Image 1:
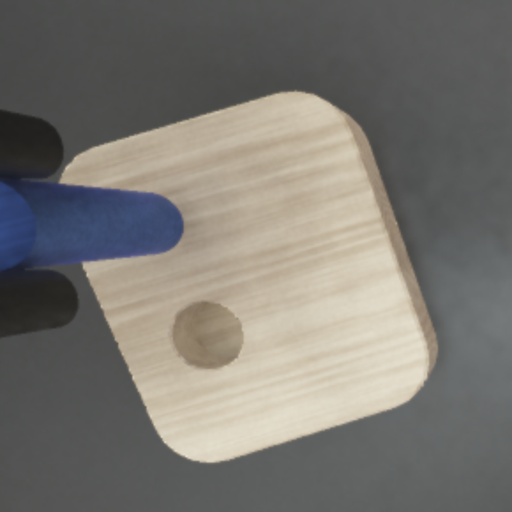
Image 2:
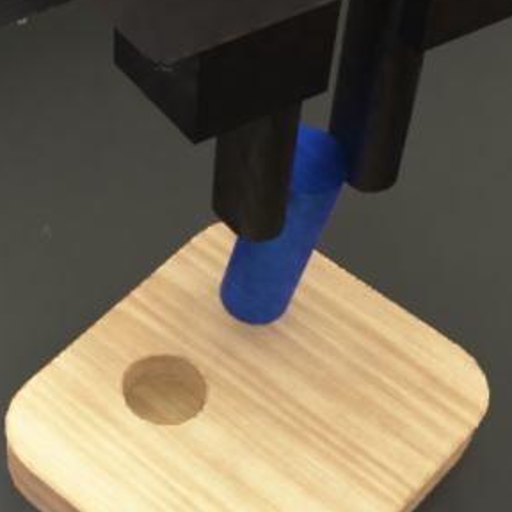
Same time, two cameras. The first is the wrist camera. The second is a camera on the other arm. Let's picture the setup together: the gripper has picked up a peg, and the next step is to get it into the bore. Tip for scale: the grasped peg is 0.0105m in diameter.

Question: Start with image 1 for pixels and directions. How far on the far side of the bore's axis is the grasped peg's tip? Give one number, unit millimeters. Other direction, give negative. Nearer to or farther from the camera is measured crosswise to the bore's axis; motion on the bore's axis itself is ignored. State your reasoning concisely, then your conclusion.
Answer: Image 1: tip at [148, 223], bore at [207, 336]
Image 2: tip at [254, 294], bore at [165, 388]
Let g be the gap along the axis, d the offset away from image 1's camera, and s the offset downward in image 1
s ≈ -20.6 mm
In image 1 it looks 1.0 mm out along the axis: 0.53 g + 0.84 d + 0.15 s = 1.0
In image 2 it looks 11.1 mm across the axis (right is positive): -0.74 d - 0.67 s = 11.1
Solving: g = 1.9 mm, d = 3.7 mm
Answer: 3.7
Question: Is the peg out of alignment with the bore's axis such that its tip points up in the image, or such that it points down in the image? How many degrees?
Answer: up, 2°
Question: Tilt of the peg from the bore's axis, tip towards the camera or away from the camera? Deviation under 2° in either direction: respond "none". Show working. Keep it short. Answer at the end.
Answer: If it were straight, the peg would be seen about 34° from end-on
It's seen about 26° from end-on
Its rear end leans 34 - 26 = 8° towards the camera, so its tip points away from the camera
Answer: away
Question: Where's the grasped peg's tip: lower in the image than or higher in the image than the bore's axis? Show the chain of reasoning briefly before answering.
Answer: Tip at [148, 223], bore at [207, 336]
Gap along the axis ≈ 1.8 mm
Pushed straight in, it lands at [156, 223]
Its miss has a component of 119.4 px up in the image
Scale that way ≈ 5.8 px/mm
Offset = 119.4 / 5.8 = 20.6 mm
Answer: higher
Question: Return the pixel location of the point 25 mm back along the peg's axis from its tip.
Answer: [35, 224]
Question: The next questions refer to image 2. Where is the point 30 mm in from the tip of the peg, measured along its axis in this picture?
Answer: [302, 174]
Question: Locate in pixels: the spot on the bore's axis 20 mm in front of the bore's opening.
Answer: [177, 303]
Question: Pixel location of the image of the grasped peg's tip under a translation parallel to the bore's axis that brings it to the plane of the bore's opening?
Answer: [252, 302]
